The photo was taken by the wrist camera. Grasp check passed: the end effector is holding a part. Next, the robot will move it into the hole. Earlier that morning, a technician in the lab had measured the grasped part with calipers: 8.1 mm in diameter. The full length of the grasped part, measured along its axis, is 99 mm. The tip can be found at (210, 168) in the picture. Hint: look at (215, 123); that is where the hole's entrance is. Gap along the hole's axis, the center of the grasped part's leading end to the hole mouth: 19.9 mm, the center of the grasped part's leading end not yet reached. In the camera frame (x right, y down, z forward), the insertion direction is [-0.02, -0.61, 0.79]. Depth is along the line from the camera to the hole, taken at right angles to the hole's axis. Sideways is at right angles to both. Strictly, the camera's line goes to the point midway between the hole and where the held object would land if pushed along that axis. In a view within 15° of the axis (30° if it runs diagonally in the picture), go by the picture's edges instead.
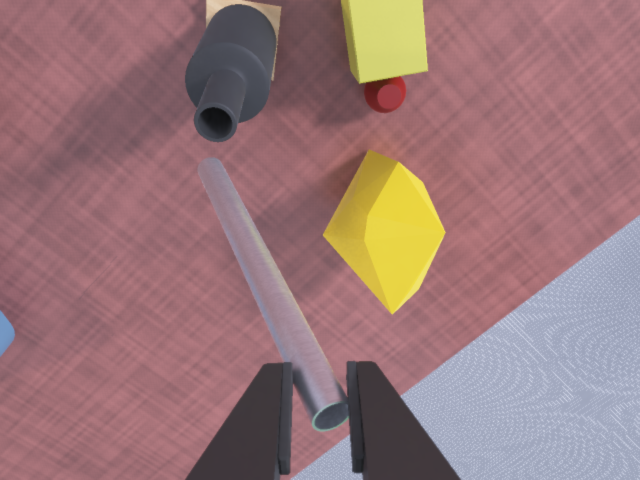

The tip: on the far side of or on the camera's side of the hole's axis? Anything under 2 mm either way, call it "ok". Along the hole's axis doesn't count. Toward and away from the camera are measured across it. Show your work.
Tip at (210, 168), hole at (215, 123)
Gap along the axis ≈ 19.9 mm
Pushed straight in, it lands at (218, 140)
Its miss has a component of 14.7 px away from the camera
Scale that way ≈ 2.6 px/mm
Offset = 14.7 / 2.6 = 5.7 mm
Answer: Far side
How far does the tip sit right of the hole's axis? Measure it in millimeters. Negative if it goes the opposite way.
2.7
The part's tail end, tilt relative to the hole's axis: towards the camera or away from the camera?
Towards
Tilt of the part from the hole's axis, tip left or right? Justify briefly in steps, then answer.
Tip at (210, 168)
50 mm back along its center line: (255, 260)
If it were straight, that would be at (180, 271)
The difference has a component of 68.5 px right
At about 4.1 px/mm, that's 68.5 / 4.1 = 16.7 mm
Its tail end leans asin(16.7 / 50) = 20° that way, so its tip points left
Answer: Left
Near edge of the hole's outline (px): (219, 108)
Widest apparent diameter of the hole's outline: 35 px
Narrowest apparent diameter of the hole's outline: 31 px
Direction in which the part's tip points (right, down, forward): [-0.38, -0.56, 0.74]
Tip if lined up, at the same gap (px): (206, 151)
